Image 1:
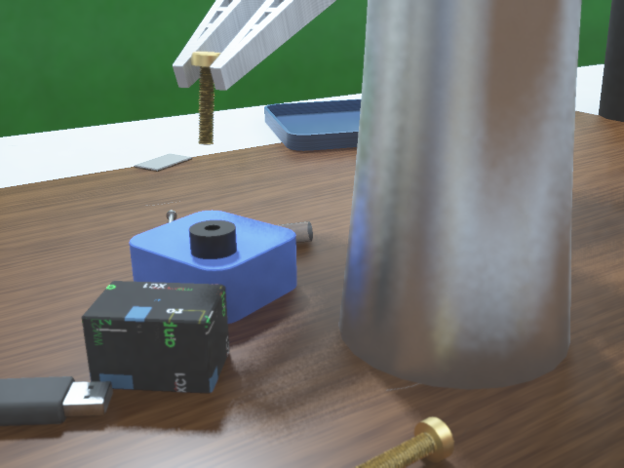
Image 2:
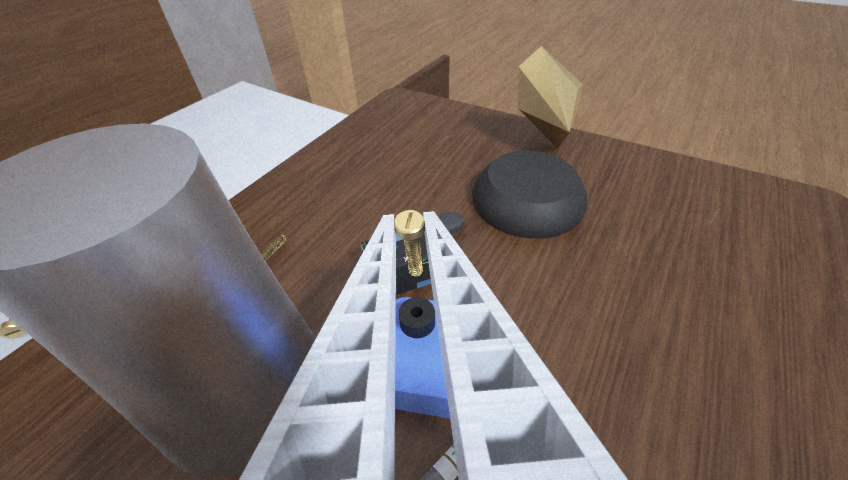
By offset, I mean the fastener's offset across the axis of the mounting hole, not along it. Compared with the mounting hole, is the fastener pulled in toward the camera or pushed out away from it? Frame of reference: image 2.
Pulled in

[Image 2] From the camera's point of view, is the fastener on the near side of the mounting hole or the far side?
The near side.

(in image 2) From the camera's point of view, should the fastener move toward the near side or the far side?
Toward the far side.

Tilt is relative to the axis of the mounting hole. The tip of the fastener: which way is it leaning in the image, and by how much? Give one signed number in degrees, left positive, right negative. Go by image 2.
-2°

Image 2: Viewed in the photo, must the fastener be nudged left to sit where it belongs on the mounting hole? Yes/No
Yes

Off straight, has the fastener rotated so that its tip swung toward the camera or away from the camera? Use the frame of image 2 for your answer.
Away from the camera
